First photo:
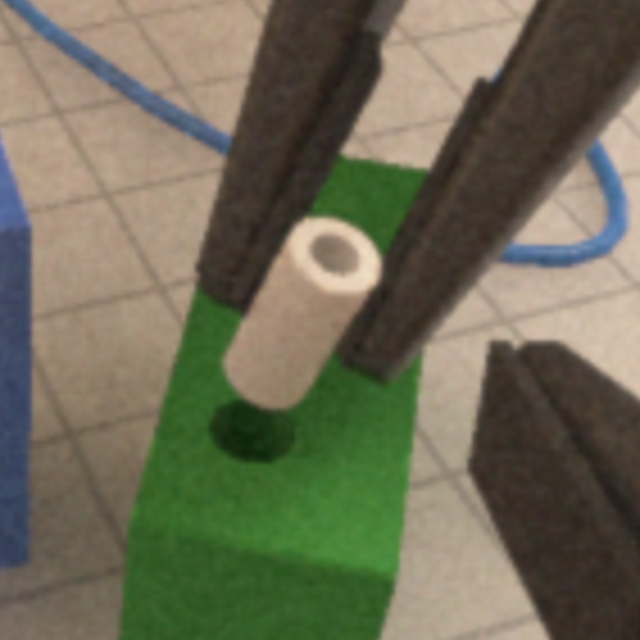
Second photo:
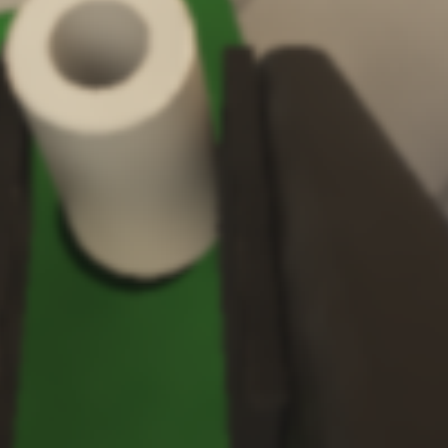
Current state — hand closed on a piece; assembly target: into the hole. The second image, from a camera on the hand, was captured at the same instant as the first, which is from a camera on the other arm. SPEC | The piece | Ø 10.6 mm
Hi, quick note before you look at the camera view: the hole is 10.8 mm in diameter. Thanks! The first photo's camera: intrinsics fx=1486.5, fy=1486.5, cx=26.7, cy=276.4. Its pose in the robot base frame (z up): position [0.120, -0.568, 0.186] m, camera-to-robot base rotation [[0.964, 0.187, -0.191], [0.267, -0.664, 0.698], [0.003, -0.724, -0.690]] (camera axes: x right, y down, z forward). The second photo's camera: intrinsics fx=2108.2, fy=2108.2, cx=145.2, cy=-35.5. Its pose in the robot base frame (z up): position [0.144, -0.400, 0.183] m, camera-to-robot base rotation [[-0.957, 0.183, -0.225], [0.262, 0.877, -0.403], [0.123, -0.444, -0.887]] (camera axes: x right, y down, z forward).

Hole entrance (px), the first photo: (252, 430)
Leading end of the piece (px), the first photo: (266, 371)
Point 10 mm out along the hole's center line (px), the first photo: (261, 375)
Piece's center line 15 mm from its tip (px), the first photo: (309, 298)
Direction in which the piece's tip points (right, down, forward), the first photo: [-0.20, 0.60, 0.78]
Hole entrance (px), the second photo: (132, 218)
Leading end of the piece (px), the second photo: (148, 198)
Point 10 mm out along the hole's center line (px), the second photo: (150, 166)
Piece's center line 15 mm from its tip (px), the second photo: (118, 104)
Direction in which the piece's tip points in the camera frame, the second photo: [0.12, 0.47, 0.87]
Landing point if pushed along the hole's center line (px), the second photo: (132, 243)
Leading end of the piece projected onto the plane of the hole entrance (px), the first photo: (258, 420)
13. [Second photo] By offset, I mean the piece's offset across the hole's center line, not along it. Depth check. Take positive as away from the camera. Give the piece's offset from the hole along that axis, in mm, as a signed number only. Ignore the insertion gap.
-1.8
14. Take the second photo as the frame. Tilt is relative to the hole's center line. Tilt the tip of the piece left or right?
Left
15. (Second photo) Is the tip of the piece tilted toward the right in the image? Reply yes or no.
yes
